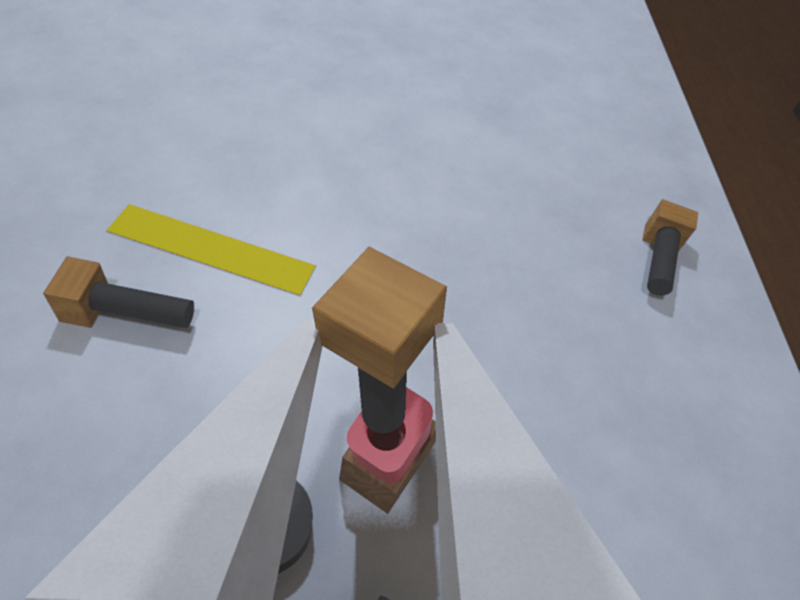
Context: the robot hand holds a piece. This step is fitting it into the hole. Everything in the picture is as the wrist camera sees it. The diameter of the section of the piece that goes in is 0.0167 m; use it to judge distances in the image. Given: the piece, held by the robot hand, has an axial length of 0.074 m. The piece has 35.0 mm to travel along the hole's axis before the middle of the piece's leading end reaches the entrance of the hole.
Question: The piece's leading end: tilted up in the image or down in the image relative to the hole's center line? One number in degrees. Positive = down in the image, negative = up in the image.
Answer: 13

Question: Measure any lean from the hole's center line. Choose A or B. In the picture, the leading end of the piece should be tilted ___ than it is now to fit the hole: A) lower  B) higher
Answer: B

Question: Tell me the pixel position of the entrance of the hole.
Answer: (386, 431)

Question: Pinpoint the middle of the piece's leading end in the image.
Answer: (383, 412)

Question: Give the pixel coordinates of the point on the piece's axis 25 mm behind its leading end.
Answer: (382, 380)

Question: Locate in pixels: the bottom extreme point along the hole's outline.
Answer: (386, 451)

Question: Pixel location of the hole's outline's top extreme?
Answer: (386, 411)

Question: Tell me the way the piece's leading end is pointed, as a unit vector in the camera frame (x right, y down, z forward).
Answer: [-0.01, 0.59, 0.80]

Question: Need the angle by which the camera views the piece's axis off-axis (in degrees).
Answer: 26

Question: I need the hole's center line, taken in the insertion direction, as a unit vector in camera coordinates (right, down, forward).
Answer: [0.01, 0.41, 0.91]

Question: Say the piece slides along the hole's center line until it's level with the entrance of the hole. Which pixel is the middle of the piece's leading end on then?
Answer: (386, 431)
